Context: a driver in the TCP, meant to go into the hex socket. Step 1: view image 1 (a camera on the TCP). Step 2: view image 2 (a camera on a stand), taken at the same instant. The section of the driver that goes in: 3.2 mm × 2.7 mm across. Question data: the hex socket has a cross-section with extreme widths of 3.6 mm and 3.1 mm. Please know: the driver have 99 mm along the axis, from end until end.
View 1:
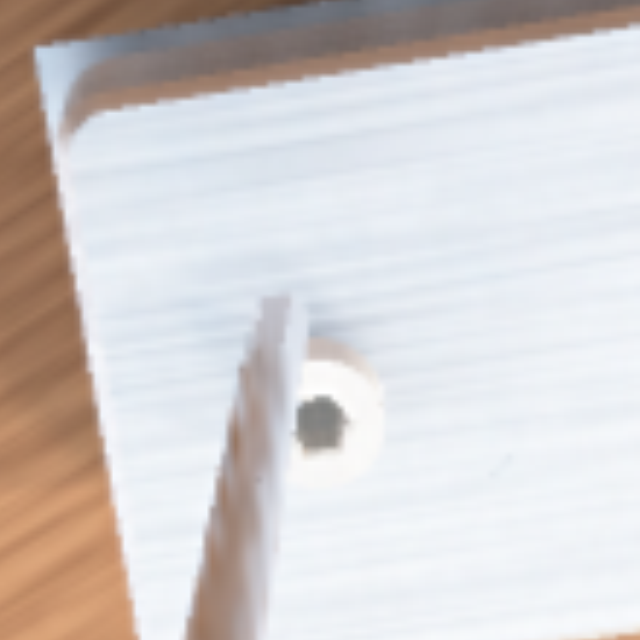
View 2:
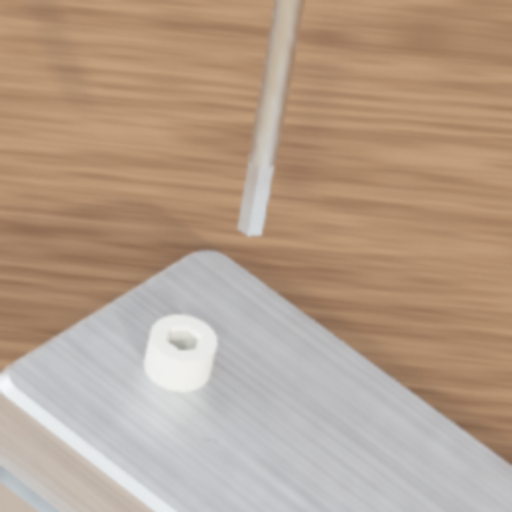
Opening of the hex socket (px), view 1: (319, 425)
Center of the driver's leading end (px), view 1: (280, 319)
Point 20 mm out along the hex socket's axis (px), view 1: (328, 545)
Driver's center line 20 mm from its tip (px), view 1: (259, 438)
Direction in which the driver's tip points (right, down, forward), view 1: [0.06, -0.18, 0.98]
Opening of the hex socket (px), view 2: (184, 338)
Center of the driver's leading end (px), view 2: (250, 228)
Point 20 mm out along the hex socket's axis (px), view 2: (213, 206)
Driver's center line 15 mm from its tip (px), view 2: (268, 122)
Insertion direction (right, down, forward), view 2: [-0.28, 0.68, 0.68]
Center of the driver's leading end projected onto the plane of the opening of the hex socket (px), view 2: (233, 298)
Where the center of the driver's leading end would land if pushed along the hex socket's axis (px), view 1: (278, 266)

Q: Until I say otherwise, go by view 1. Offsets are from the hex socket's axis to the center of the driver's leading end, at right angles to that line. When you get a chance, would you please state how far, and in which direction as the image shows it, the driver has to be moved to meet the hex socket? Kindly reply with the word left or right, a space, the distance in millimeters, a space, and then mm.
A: right 1.7 mm

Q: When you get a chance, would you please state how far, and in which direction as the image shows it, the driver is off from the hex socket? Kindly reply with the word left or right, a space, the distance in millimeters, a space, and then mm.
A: left 1.7 mm

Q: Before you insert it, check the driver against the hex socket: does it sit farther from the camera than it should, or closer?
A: Closer

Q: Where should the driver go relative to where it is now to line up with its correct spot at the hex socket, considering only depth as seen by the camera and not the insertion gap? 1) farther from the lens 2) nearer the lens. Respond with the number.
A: 1

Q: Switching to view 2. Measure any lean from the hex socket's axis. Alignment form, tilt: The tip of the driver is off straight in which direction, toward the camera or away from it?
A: The tip is off straight by 2.0° toward the camera.

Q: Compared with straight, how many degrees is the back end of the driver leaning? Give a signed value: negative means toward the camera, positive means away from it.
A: +2.0°

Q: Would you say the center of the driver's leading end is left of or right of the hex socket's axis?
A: Right

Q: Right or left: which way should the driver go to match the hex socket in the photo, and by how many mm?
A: Left, 4.5 mm

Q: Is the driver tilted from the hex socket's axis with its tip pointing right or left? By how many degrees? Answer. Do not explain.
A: Right, 2.9°
